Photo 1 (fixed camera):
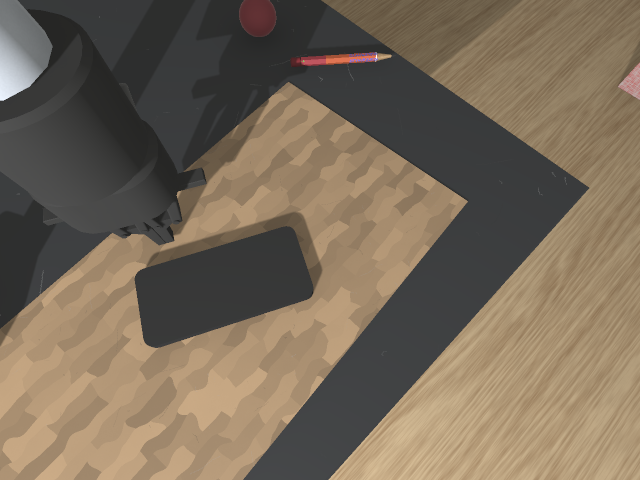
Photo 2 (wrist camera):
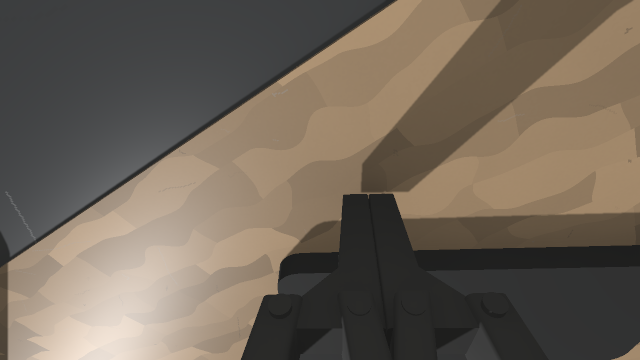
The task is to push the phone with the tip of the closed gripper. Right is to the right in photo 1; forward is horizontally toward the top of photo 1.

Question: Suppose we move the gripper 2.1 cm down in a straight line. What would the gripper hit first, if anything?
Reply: The table
